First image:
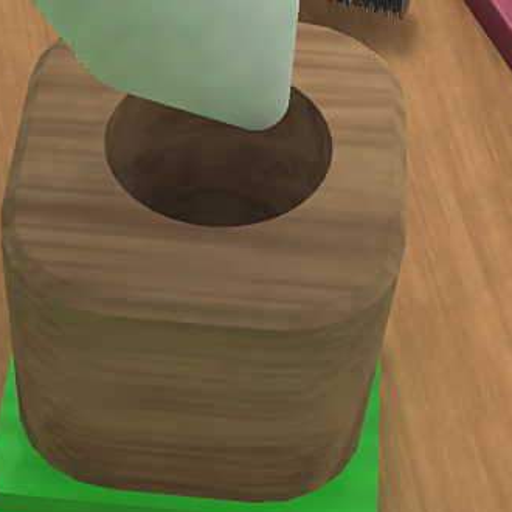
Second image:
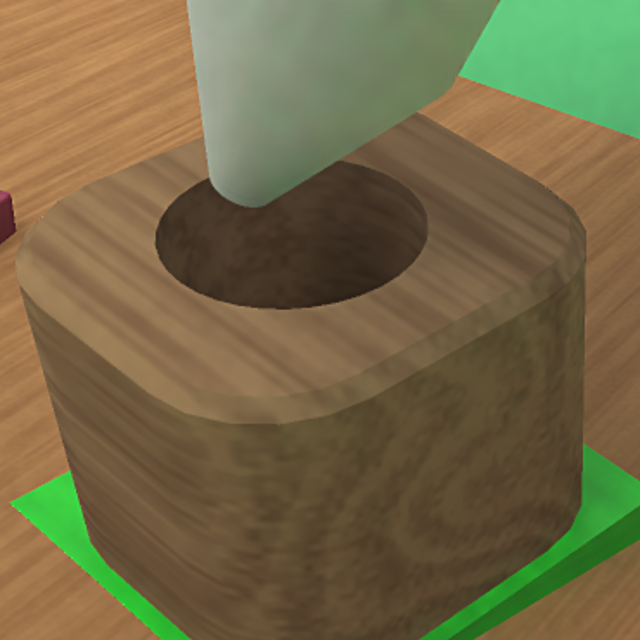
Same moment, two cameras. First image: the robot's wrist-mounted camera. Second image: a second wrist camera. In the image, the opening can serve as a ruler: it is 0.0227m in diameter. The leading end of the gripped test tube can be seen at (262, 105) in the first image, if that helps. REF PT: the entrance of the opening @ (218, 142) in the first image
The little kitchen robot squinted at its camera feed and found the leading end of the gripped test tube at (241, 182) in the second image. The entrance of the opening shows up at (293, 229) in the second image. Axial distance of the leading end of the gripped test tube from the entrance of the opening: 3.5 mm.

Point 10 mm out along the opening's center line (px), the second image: (280, 125)

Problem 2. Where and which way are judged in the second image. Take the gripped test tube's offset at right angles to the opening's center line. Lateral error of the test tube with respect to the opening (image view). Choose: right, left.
Left

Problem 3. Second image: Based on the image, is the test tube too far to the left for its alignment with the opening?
Yes

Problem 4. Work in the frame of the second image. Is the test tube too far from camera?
Yes

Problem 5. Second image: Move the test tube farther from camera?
No
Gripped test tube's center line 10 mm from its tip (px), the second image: (282, 96)
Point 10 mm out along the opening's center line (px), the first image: (223, 63)
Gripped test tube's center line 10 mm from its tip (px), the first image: (224, 47)
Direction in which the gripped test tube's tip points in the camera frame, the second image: [-0.52, 0.56, 0.65]

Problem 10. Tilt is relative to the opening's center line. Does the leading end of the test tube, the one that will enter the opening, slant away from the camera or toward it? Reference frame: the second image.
away

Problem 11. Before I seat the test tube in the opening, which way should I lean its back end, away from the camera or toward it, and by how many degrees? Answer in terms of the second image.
Away from the camera, by 13 degrees.
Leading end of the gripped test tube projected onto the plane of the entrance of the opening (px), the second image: (247, 217)

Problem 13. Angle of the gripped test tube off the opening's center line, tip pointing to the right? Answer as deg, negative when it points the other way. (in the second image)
-25
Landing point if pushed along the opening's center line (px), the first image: (259, 132)
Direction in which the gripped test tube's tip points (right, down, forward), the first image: [0.42, 0.33, 0.84]

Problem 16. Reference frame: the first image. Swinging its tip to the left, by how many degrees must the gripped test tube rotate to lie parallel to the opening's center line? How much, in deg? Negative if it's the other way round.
24
